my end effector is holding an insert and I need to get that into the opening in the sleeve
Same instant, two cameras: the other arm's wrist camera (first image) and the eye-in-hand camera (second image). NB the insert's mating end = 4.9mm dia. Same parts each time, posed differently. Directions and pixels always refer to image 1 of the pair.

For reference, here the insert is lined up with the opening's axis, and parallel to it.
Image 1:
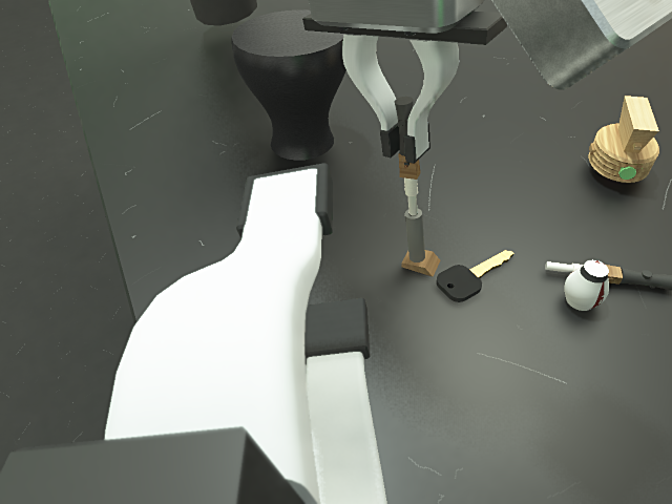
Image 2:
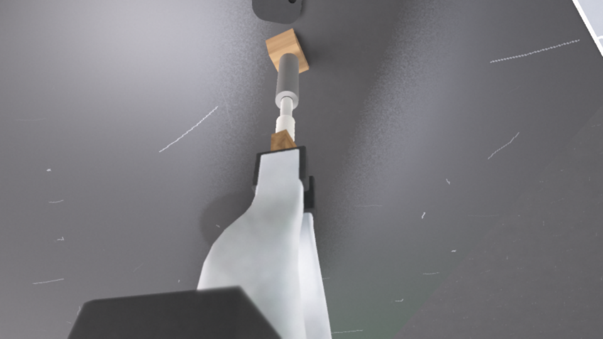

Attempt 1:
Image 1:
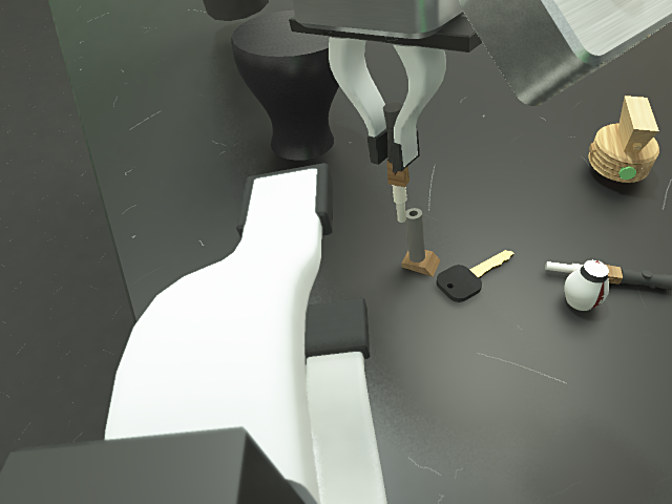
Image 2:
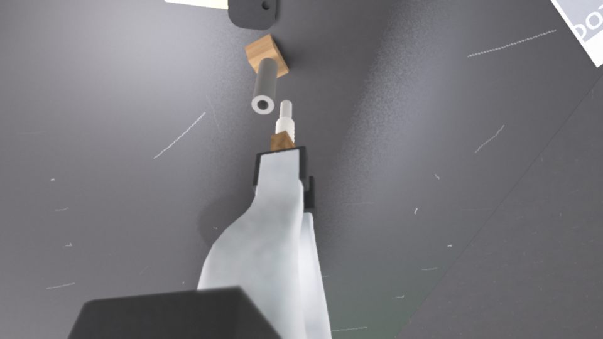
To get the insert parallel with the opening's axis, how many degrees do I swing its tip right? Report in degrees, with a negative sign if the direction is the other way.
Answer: 1
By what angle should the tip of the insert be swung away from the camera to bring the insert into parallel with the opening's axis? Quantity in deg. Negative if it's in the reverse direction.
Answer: -2
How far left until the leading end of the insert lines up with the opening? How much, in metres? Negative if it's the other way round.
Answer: -0.007
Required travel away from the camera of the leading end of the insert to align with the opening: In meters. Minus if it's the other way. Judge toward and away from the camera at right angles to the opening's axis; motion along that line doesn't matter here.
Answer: 0.009
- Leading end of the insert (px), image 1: [401, 219]
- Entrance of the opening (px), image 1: [413, 213]
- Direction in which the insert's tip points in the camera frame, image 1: [0.16, 0.71, 0.69]

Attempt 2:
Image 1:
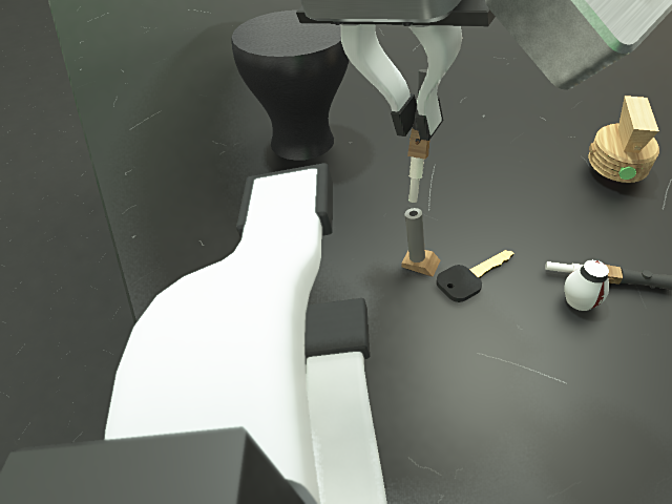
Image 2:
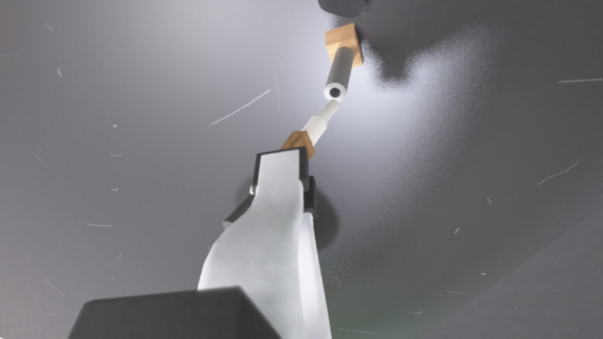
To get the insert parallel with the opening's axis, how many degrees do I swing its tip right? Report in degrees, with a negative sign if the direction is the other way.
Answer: 10
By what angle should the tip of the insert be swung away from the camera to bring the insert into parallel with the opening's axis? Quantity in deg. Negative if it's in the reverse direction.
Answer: 12
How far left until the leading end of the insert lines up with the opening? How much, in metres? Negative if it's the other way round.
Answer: 0.000
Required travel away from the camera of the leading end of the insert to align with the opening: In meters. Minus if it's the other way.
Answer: 0.001
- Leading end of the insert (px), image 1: [412, 200]
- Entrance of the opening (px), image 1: [413, 213]
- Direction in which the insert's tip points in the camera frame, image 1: [-0.02, 0.86, 0.51]

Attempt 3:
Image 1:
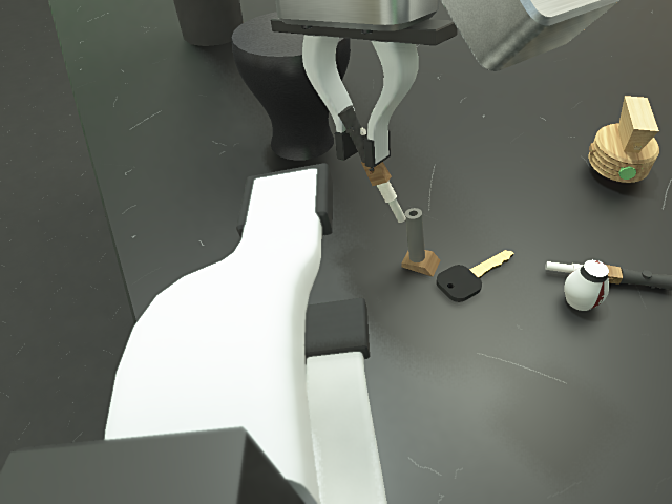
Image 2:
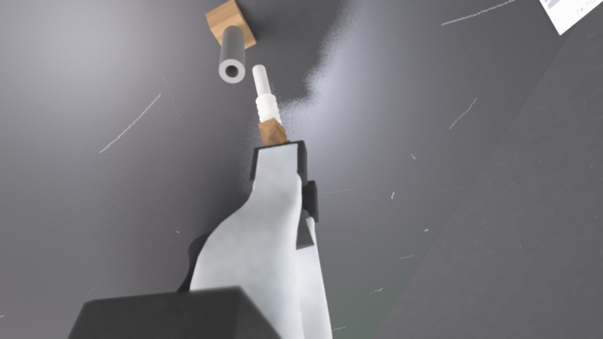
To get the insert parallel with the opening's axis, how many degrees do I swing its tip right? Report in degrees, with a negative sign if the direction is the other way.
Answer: -19
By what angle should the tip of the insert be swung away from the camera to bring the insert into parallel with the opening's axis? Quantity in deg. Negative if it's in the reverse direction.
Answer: 13
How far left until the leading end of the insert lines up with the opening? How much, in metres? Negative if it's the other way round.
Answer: -0.007
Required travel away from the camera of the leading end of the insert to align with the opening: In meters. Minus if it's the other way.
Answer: 0.008
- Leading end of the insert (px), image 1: [402, 220]
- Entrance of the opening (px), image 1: [413, 213]
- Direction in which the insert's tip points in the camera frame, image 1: [0.48, 0.78, 0.41]

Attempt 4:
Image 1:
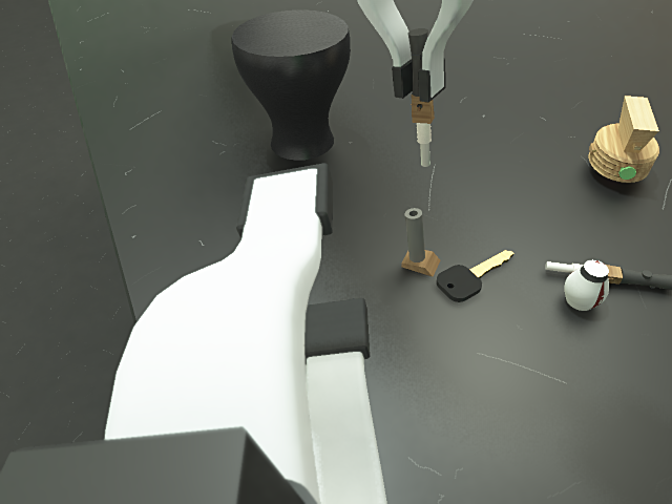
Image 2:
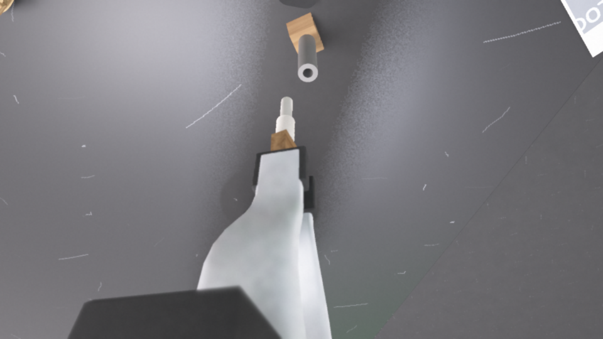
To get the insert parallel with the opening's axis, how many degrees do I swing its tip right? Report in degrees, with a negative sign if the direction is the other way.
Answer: 0
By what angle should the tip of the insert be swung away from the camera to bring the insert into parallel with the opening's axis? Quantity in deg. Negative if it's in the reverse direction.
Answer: 0
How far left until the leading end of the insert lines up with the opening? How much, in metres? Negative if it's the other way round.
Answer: 0.009
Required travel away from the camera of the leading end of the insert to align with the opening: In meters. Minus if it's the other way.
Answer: -0.005
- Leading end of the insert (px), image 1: [425, 164]
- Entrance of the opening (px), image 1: [413, 213]
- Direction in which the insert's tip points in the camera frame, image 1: [0.17, 0.73, 0.66]
